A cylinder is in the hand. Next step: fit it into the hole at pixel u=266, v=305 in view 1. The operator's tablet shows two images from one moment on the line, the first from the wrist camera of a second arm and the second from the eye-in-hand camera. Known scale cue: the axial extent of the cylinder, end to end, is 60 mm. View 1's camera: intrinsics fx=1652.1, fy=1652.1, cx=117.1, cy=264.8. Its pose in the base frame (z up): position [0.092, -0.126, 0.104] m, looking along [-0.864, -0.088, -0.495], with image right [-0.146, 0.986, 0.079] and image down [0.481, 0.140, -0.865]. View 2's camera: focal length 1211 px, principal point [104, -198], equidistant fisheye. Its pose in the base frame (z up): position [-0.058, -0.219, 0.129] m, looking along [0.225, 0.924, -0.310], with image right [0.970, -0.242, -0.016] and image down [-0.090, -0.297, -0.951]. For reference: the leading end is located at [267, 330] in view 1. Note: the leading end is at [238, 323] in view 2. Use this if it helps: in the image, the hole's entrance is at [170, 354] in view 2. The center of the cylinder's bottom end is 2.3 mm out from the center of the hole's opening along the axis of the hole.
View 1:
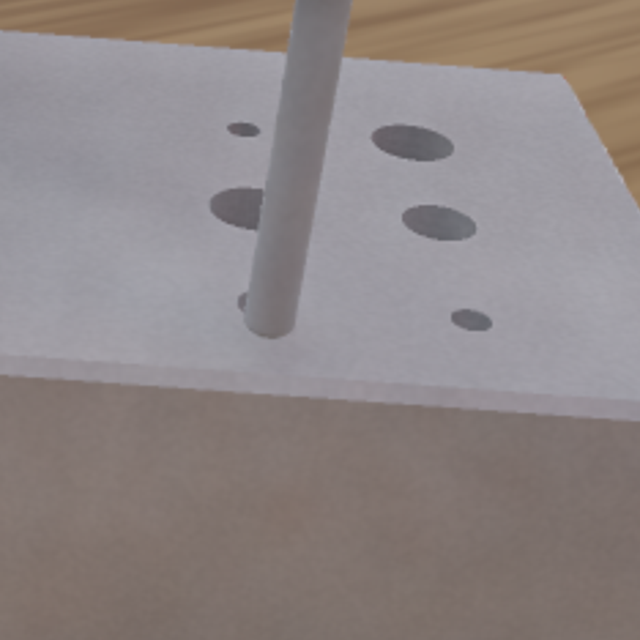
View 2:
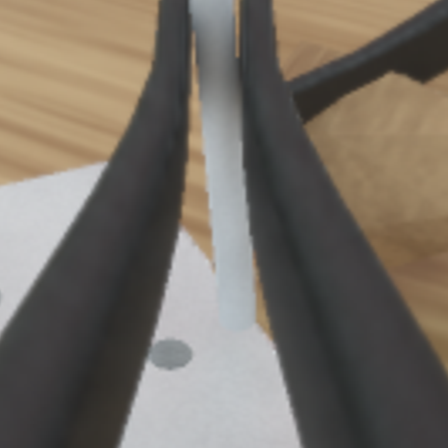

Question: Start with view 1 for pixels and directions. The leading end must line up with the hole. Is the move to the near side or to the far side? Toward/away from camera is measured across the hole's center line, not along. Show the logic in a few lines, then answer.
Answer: View 1: leading end at [267, 330], hole at [266, 305]
View 2: leading end at [238, 323], hole at [170, 354]
Let g be the gap along the axis, d the offset away from view 1's camera, and s the offset to the right in view 1
s ≈ 0.4 mm
In view 1 it looks -2.0 mm out along the axis: 0.86 g + 0.51 d = -2.0
In view 2 it looks 7.5 mm across the axis (right is positive): -0.96 d - 0.29 s = 7.5
Solving: g = 2.4 mm, d = -7.9 mm
Answer: Far side

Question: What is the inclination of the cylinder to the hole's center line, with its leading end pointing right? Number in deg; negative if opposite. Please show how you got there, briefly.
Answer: Leading end at [267, 330]
20 mm back along its center line: [308, 92]
If it were straight, that would be at [301, 100]
The difference has a component of 5.8 px right
At about 13.58 px/mm, that's 5.8 / 13.58 = 0.4 mm
Its tail end leans asin(0.4 / 20) = 1° that way, so its leading end points left
Answer: -1

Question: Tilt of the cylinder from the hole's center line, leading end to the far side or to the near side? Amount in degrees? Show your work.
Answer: Leading end at [267, 330]
20 mm back along its center line: [308, 92]
If it were straight, that would be at [301, 100]
The difference has a component of 10.4 px to the far side
At about 5.35 px/mm, that's 10.4 / 5.35 = 1.9 mm
Its tail end leans asin(1.9 / 20) = 5° that way, so its leading end points to the near side
Answer: 5 degrees to the near side
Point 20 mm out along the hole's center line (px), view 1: [298, 87]
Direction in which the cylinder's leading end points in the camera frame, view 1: [-0.11, 0.90, 0.41]
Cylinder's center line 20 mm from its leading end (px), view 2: [227, 182]
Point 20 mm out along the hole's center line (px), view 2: [172, 214]
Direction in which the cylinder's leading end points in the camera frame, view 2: [0.12, 0.94, 0.31]
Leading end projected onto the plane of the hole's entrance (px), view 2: [237, 338]
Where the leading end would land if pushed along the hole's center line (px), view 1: [264, 355]

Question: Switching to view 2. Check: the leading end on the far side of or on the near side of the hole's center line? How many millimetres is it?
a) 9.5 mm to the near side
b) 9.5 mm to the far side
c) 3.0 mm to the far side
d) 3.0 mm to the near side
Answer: c
